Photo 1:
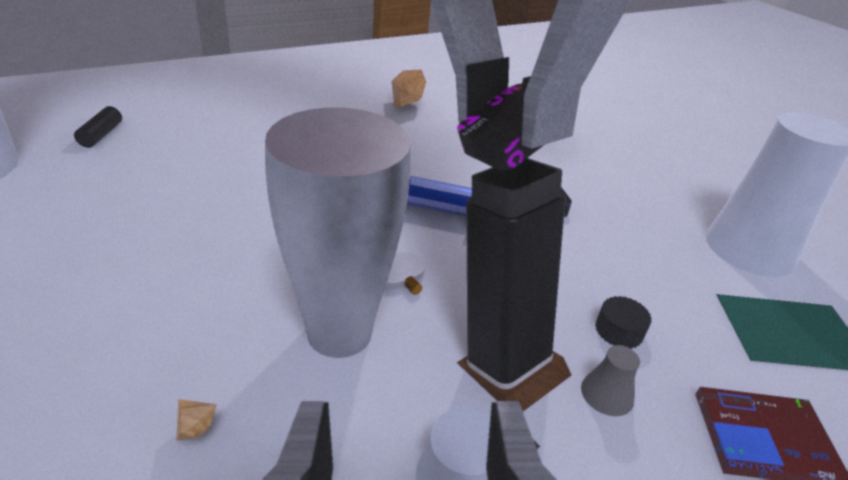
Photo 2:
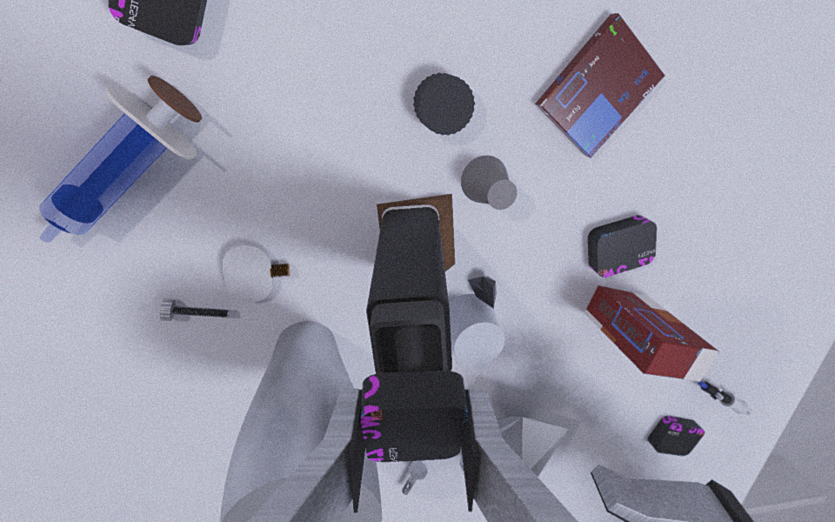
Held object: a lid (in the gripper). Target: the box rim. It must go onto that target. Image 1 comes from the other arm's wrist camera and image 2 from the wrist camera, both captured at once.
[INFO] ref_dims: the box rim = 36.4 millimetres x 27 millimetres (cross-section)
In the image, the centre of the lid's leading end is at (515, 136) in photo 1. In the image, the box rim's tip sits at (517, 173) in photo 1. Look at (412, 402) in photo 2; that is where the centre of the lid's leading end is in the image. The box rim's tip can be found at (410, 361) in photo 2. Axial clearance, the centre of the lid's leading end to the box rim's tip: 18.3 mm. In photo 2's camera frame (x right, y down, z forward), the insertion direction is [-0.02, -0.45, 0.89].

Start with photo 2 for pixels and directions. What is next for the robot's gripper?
Swing the lid's rear end 3° to the left and 20° toward the viewer, pivoting on its leading end. Twist it 5° anticlockwise, as seen from its rear end. Shift the lid 1.0 mm to the left and 2.5 mm toward the viewer. Then guide it straight on.
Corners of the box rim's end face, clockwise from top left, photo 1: (467, 176), (521, 155), (566, 170), (511, 193)
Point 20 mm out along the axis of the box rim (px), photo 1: (518, 130)
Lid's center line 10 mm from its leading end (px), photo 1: (511, 117)
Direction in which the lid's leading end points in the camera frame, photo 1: [0.29, 0.70, 0.65]
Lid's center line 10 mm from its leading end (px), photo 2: (414, 431)
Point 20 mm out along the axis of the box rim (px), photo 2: (409, 400)
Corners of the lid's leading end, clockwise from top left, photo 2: (360, 373), (465, 369), (455, 425), (368, 429)
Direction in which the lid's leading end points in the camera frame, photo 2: [-0.06, -0.73, 0.68]
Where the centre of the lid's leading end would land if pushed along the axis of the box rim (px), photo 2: (413, 366)
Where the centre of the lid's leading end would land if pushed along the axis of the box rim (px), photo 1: (514, 175)
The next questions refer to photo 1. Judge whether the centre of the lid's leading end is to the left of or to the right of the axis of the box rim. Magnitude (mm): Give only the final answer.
1.2 mm left
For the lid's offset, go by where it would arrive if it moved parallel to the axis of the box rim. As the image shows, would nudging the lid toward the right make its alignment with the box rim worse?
No
